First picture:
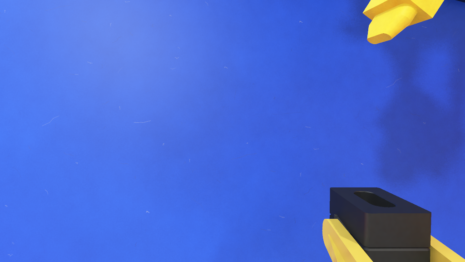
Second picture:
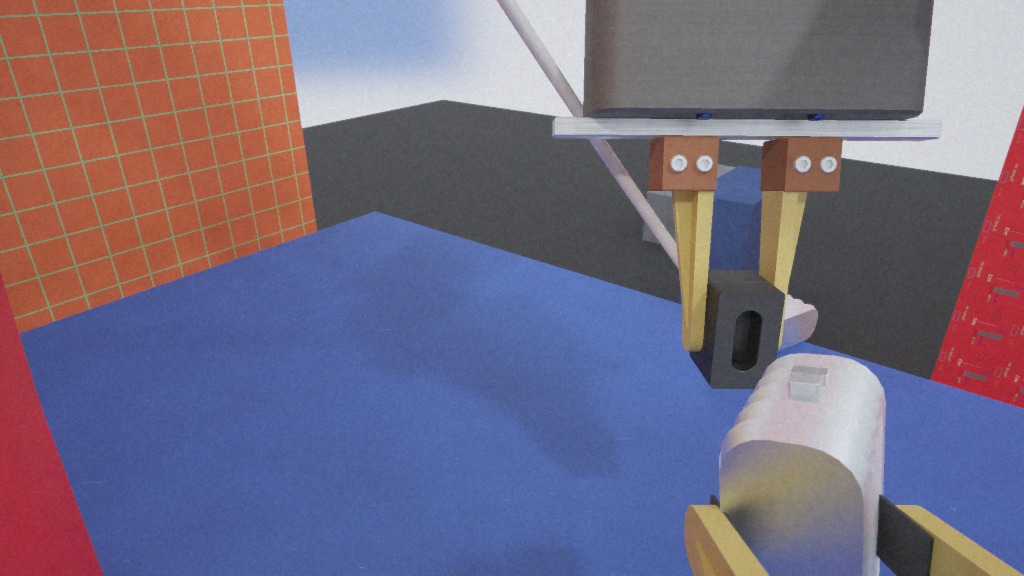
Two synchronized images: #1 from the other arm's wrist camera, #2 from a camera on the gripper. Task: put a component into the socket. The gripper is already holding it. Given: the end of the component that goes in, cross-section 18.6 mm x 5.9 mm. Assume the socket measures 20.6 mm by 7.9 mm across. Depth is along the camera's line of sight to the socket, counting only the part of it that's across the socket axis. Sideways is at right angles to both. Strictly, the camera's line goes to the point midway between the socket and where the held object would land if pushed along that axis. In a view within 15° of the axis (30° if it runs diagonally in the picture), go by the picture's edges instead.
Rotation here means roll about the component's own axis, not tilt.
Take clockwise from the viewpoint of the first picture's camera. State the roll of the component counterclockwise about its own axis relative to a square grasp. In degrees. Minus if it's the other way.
-7
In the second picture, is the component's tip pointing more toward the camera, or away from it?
Away
